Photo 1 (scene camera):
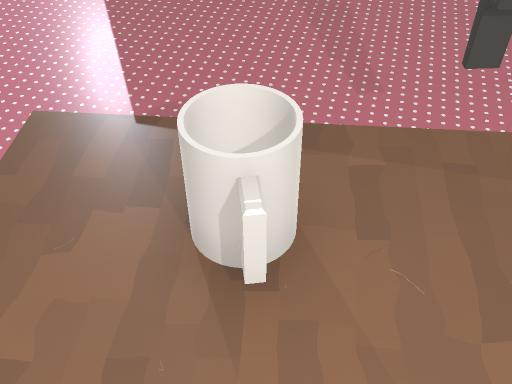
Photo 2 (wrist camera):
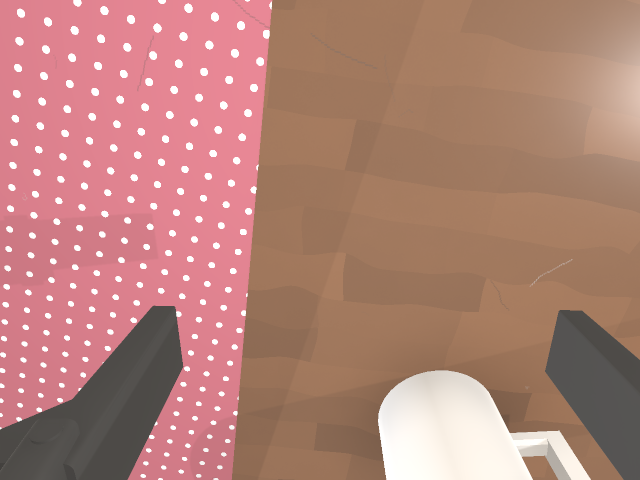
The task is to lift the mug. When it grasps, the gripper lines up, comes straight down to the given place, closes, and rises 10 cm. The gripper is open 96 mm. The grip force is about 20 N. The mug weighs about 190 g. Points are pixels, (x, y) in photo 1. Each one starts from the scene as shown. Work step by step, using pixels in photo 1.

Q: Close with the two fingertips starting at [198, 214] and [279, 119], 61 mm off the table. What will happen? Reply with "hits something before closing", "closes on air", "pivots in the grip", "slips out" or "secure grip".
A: Way in: clear.
The fingers overlap it by 27 mm from their tips.
Width at the pads: 69 mm
Once gripped, the pads press on it head-on.
Weight: about 190 g
Center of mass: [243, 190], 6 mm horizontally from the middle of where it's gripped
The pads can hold that.
Answer: secure grip

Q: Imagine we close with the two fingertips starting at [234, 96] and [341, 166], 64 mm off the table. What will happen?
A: Way in: clear.
The fingers overlap it by 25 mm from their tips.
They only catch its edge, so the first finger pushes it aside.
Answer: A finger catches its edge, and pushes it aside.
